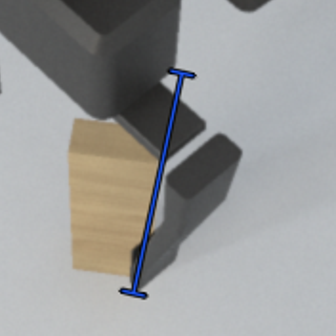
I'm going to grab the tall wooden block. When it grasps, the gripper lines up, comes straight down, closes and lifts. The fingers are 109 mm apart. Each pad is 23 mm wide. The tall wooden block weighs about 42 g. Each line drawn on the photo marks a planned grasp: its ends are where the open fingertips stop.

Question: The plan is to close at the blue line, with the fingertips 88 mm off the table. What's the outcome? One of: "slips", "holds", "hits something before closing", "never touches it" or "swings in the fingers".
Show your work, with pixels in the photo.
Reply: Open fingertips: (133, 293) and (181, 73)
Way in: clear.
The fingers overlap it by 24 mm from their tips.
Width at the pads: 17 mm
Once gripped, the pads press on it head-on.
Weight: about 42 g
Center of mass: (114, 204), 15 mm horizontally from the middle of where it's gripped
The pads can hold that.
Answer: holds
